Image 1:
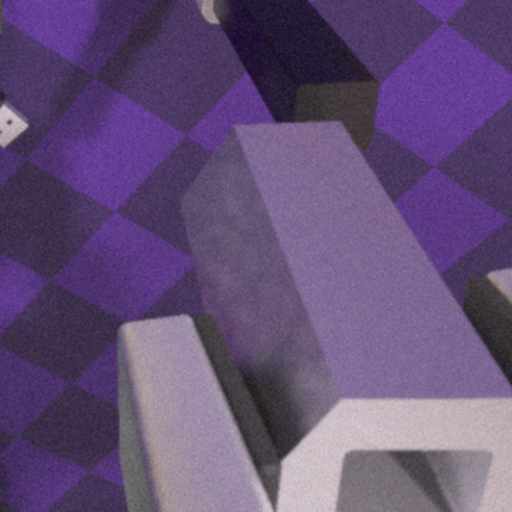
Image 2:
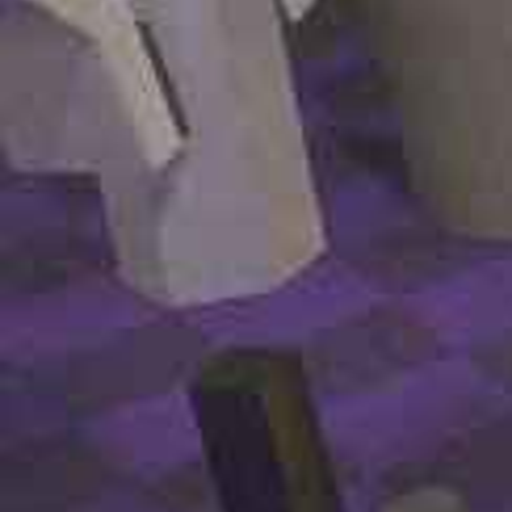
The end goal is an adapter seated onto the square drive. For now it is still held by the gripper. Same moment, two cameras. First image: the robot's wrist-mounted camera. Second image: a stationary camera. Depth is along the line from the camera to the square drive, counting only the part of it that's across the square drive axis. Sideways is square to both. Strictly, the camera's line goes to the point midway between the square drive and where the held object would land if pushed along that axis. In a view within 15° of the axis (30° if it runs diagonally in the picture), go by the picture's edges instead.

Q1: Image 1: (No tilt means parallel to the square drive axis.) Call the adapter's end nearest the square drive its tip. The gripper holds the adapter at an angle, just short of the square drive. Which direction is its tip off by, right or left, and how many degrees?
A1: Right, 1.6 degrees
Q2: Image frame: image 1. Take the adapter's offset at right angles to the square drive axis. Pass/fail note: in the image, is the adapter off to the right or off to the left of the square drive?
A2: Off to the left
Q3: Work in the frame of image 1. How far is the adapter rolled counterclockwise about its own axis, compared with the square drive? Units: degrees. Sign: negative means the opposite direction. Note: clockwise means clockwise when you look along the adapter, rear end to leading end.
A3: 0.0
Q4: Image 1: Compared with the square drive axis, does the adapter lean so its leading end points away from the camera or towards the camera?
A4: Away
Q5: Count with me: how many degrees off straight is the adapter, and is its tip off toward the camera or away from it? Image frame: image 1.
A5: 3.0 degrees, away from the camera.
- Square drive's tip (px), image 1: (334, 118)
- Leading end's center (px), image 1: (279, 196)
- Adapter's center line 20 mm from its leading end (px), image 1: (319, 288)
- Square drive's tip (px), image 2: (242, 367)
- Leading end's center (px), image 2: (226, 267)
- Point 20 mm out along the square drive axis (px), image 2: (208, 250)
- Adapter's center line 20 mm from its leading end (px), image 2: (199, 146)
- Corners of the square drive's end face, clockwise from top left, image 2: (183, 388), (227, 346), (301, 347), (259, 389)
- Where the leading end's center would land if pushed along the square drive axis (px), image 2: (244, 330)
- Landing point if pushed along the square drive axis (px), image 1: (259, 155)
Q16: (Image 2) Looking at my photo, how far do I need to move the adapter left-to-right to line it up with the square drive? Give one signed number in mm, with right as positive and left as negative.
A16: -1.7 mm
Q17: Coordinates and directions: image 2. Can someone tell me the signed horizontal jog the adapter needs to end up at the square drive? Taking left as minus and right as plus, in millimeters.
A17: -1.7 mm
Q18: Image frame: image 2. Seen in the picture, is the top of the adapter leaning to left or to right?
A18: right
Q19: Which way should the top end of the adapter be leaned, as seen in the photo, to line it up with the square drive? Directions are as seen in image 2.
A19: Left
